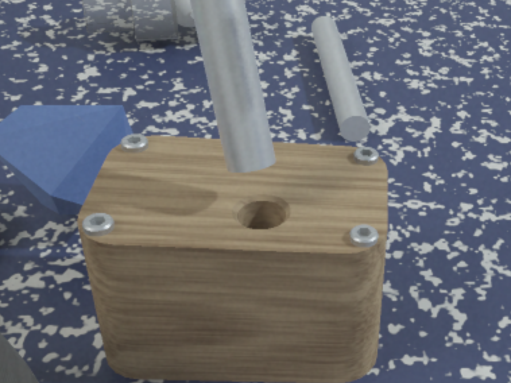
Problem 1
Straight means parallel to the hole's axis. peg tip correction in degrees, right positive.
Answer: -9
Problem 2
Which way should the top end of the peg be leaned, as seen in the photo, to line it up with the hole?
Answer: Right
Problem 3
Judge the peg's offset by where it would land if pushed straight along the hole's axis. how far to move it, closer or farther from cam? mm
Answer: closer, 3 mm
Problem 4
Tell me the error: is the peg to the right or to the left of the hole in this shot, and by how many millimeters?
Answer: To the left, 2 millimeters
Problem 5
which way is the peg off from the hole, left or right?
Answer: left
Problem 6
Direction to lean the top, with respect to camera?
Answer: Toward the camera.
